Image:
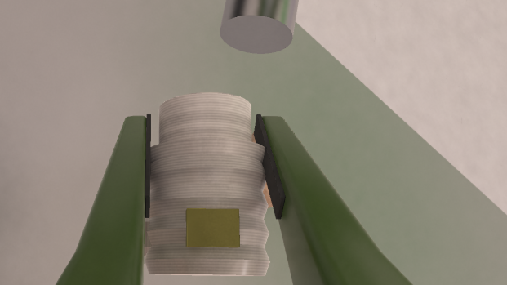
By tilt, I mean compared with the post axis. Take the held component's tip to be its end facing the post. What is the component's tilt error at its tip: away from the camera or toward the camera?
The tip is off by 4° toward the camera.
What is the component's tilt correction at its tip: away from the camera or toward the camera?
The tip needs 4° away from the camera.
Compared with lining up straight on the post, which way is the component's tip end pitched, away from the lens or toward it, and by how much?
Toward the lens, 4°
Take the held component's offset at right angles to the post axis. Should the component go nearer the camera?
Yes
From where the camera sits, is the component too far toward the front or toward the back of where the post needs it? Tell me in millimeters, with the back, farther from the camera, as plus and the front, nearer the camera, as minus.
+4.1 mm
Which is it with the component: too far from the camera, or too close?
Too far from the camera, 4.1 mm.
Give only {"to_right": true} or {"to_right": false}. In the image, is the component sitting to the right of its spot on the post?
{"to_right": false}
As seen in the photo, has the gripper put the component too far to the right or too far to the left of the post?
It has put it too far to the left.
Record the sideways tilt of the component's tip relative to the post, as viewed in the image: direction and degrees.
Left, 11°
